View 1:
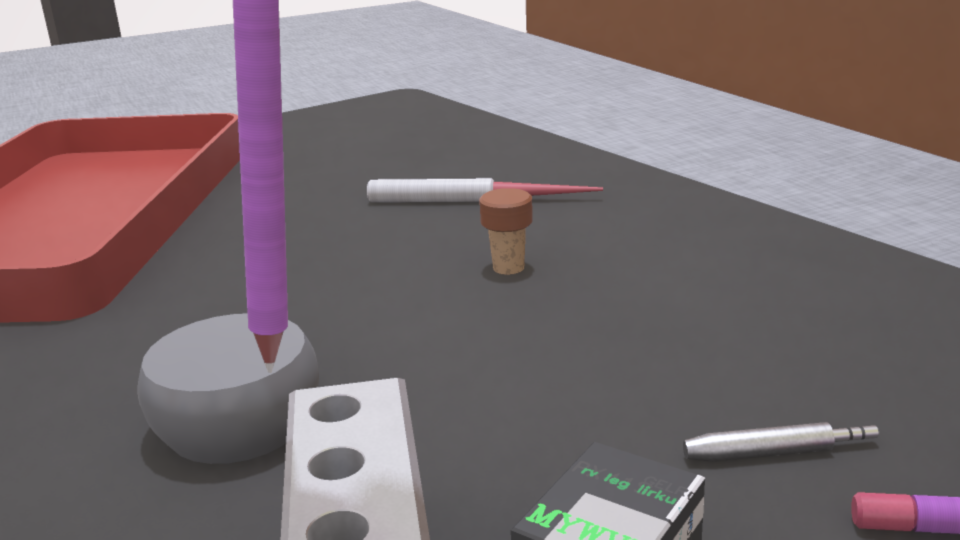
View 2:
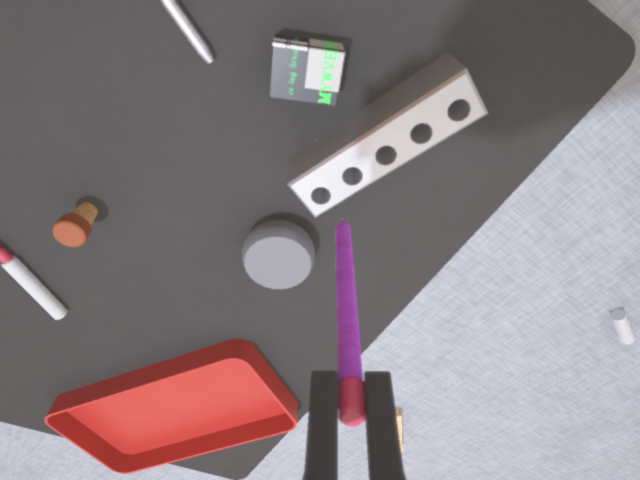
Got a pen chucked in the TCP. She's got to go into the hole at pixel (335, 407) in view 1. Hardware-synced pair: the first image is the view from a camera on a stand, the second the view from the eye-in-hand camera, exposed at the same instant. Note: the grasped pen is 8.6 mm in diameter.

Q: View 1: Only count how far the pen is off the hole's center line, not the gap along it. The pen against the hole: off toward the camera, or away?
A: toward the camera

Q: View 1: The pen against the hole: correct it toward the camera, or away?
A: away

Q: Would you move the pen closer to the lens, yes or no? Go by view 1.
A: No

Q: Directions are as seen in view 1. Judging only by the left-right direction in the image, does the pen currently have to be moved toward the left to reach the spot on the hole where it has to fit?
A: No

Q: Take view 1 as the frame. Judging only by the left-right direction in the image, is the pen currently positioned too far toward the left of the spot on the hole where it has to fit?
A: Yes

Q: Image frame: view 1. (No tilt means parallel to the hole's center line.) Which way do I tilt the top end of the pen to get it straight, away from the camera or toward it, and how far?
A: Away from the camera, 2 degrees

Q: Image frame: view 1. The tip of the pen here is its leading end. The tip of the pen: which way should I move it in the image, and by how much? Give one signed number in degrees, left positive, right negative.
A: -6°

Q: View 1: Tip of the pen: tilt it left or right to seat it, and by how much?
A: Right by 6°

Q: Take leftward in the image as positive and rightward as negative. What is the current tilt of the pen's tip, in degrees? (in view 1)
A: 6°
